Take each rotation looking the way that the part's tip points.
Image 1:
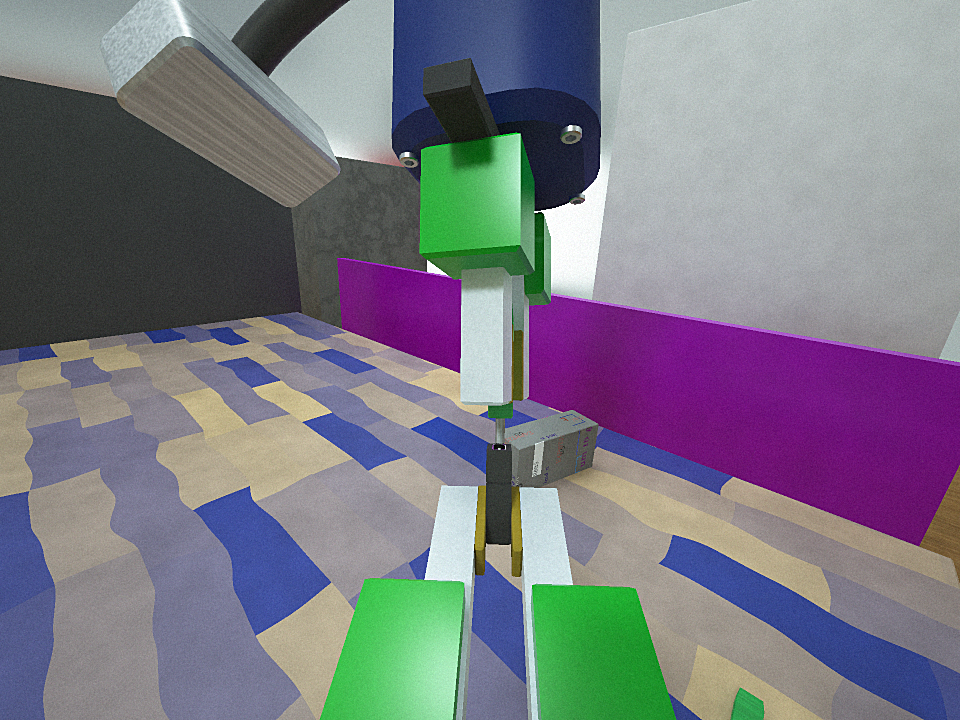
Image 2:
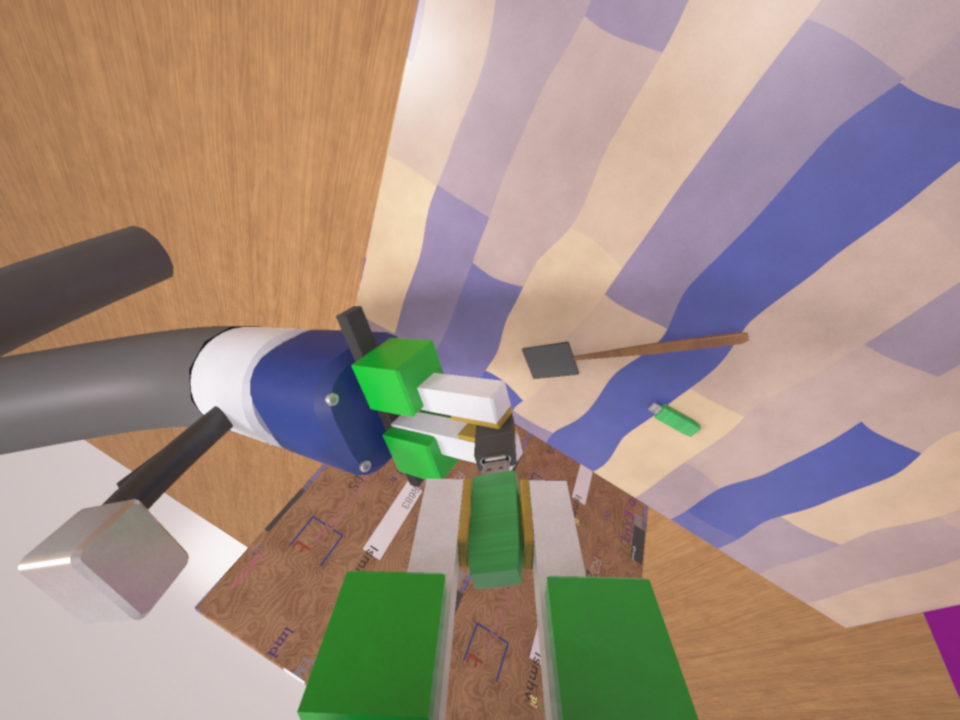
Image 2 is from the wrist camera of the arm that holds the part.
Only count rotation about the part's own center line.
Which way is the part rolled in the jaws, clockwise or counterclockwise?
counterclockwise
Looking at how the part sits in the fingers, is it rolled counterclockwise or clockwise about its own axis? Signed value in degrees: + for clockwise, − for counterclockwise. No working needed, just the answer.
-13
